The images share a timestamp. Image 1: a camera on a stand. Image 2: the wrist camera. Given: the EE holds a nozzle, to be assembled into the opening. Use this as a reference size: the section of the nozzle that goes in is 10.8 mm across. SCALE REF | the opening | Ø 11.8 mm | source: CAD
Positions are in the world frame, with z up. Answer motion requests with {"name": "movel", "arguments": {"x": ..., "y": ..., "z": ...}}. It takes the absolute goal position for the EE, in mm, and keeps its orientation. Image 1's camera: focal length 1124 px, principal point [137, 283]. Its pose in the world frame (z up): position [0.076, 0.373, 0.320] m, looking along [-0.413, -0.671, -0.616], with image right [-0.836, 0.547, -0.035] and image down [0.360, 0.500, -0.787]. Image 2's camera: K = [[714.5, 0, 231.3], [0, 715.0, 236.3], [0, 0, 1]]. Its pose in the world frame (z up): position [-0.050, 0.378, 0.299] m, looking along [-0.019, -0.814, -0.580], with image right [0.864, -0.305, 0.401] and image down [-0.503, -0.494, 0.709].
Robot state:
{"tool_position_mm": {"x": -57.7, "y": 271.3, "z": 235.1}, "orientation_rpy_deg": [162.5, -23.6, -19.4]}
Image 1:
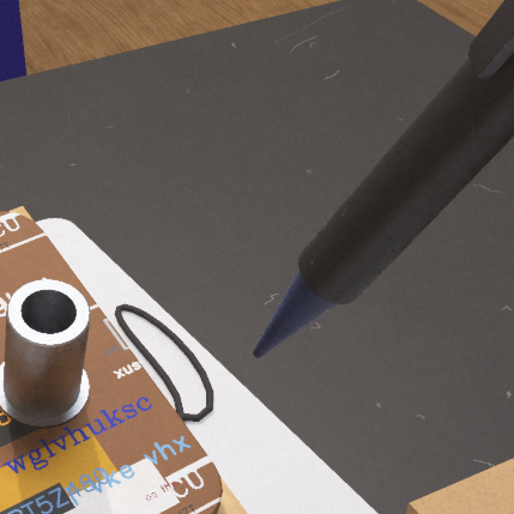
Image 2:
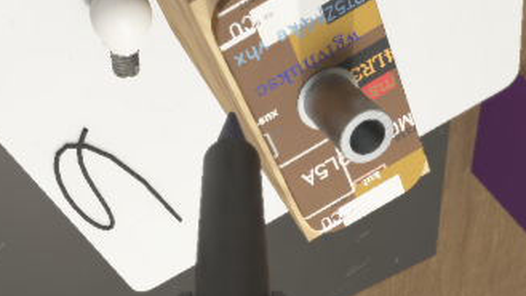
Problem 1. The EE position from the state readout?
{"x": -57.7, "y": 271.3, "z": 235.1}

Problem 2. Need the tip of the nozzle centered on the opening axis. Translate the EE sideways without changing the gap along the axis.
{"name": "movel", "arguments": {"x": -24.7, "y": 242.3, "z": 243.4}}
